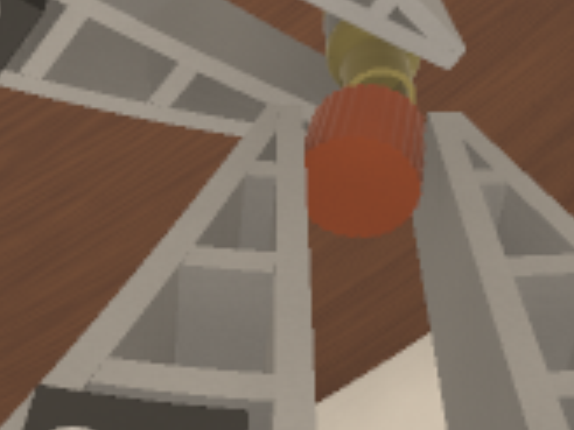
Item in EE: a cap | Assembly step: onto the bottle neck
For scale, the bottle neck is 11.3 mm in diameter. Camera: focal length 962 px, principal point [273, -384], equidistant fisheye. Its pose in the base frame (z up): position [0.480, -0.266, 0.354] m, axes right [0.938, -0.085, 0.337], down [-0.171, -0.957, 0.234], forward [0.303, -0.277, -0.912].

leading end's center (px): [368, 133]
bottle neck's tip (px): [379, 98]
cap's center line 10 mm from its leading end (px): [360, 168]
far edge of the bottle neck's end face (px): [383, 127]
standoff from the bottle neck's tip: 11.8 mm
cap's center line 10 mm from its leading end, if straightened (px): [372, 170]
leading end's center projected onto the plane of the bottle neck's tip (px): [363, 93]
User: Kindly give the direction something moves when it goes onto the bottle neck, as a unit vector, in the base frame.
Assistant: [0.33, -0.25, -0.91]
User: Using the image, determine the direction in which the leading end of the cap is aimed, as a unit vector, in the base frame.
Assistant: [0.48, -0.29, -0.83]
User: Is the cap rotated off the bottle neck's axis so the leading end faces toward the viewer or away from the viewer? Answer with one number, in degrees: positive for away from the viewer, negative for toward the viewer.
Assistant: 3
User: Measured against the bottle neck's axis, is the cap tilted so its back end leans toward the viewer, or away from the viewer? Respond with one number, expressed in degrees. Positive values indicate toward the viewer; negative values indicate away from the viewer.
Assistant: 3
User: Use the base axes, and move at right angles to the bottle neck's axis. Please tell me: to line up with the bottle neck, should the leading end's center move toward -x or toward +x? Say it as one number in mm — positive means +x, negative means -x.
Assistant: 2.2
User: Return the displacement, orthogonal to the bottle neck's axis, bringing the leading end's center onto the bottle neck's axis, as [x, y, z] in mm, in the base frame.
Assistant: [2.2, -1.2, 1.1]
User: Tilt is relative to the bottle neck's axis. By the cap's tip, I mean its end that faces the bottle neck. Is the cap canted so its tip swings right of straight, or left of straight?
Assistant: Right
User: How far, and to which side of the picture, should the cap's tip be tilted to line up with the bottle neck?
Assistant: 9° to the left
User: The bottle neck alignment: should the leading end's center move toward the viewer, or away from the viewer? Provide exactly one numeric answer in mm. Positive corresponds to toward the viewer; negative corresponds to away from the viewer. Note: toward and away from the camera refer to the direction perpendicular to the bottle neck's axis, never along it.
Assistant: -1.4
